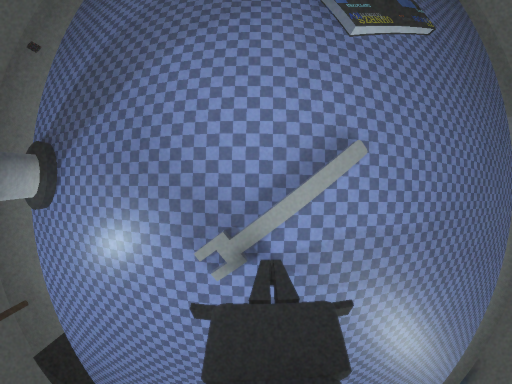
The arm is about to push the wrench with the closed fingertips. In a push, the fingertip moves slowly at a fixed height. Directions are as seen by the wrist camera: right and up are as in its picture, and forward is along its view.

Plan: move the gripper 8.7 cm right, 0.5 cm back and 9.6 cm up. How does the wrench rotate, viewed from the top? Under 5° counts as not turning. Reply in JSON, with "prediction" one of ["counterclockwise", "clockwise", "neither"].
{"prediction": "neither"}

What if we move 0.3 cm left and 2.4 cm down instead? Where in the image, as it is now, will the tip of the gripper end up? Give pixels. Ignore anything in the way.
(266, 288)

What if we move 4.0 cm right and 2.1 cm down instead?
(315, 282)

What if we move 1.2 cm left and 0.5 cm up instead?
(255, 256)

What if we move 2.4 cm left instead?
(241, 262)
